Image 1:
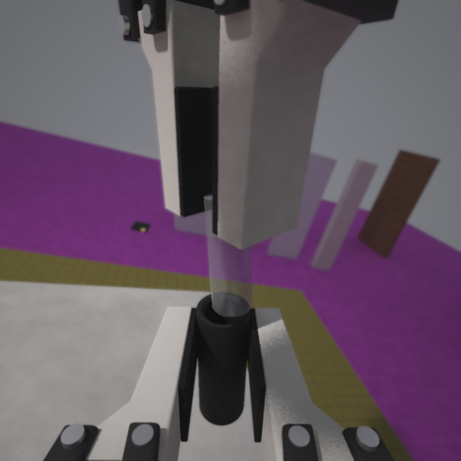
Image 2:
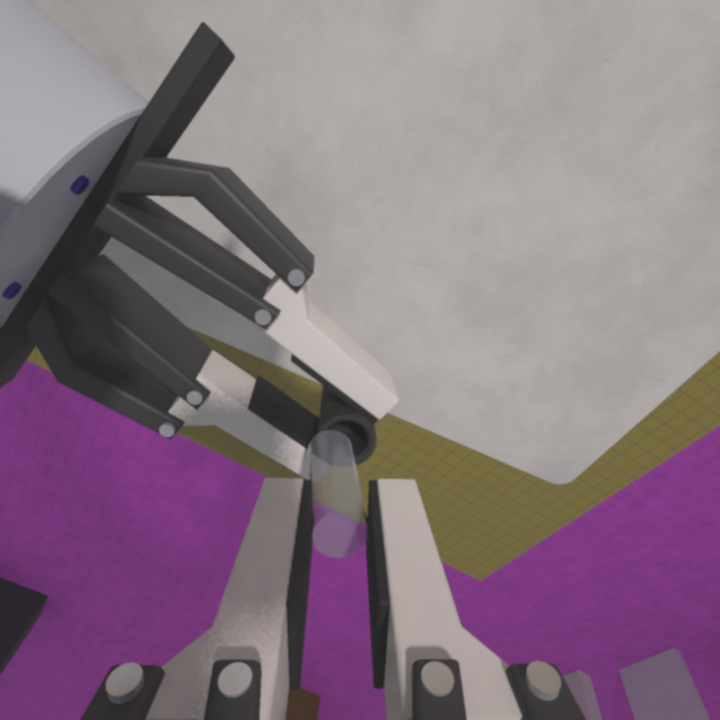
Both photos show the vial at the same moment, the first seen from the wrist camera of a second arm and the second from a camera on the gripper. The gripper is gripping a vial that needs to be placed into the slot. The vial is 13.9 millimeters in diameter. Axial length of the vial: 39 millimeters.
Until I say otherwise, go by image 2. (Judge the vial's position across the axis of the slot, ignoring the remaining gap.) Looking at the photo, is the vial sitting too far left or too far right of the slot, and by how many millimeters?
Too far left, 5.4 mm

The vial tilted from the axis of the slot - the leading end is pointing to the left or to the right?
Left

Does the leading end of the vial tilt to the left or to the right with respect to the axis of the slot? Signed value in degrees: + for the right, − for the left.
-6

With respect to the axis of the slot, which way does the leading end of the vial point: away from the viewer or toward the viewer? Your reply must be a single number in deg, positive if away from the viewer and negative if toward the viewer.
0
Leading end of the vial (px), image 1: (232, 306)
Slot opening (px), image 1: (223, 308)
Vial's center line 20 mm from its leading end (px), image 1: (229, 254)
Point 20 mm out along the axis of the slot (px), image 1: (224, 261)
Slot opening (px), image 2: (346, 441)
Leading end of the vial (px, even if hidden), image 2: (329, 447)
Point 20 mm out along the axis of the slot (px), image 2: (346, 478)
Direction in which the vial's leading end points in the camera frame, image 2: [-0.12, -0.35, 0.93]
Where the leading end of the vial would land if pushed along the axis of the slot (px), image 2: (330, 440)
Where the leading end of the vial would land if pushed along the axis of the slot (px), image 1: (232, 316)

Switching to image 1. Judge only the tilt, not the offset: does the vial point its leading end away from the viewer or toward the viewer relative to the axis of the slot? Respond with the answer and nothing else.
Toward

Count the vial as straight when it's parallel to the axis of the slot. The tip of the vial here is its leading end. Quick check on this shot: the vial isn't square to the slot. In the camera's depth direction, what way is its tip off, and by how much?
Toward the camera, 4°
